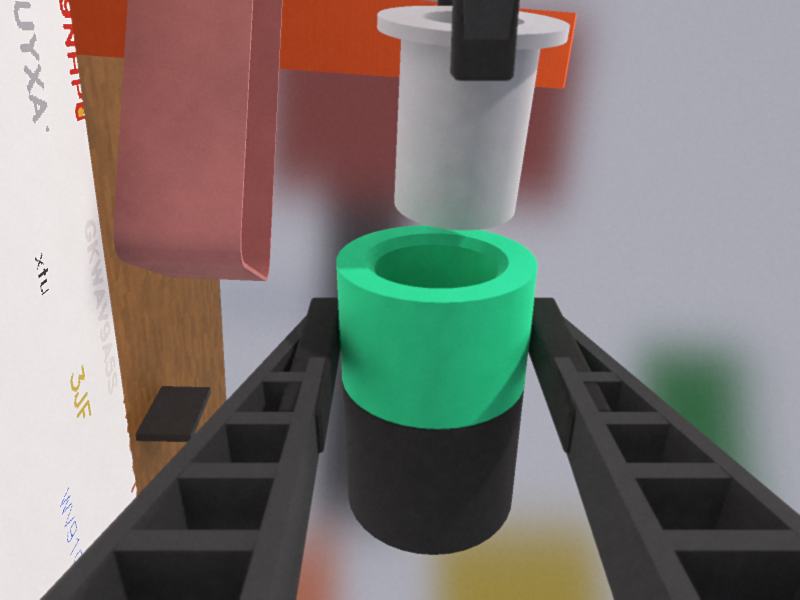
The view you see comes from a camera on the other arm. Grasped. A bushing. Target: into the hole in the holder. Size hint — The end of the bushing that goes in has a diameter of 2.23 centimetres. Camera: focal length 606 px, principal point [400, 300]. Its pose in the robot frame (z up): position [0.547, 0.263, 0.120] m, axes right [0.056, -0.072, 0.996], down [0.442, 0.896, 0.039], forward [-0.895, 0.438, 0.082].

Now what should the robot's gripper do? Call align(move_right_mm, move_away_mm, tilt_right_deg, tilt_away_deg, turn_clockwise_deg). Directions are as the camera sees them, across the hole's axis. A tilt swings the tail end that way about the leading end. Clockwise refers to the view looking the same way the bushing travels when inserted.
align(-3.0, -7.3, -3, 6, 0)
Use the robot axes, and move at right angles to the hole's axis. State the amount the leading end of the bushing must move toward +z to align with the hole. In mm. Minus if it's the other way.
-3.9
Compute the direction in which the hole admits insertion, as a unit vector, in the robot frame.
[0.00, 1.00, 0.07]
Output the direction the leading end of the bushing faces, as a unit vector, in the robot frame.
[-0.11, 0.99, 0.03]
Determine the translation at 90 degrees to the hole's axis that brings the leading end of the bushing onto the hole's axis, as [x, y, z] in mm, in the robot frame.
[6.8, 0.3, -3.9]
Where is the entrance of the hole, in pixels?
[436, 258]
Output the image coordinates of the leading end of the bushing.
[454, 204]
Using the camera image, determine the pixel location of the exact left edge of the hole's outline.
[374, 256]
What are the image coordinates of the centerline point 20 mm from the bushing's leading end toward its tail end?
[465, 93]
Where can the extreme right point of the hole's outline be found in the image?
[498, 259]
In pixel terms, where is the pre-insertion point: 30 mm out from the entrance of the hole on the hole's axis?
[441, 82]
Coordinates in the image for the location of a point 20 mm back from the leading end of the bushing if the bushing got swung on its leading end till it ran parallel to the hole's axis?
[459, 91]
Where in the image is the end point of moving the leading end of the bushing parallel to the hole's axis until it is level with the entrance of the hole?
[452, 244]
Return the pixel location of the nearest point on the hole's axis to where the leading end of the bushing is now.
[437, 216]
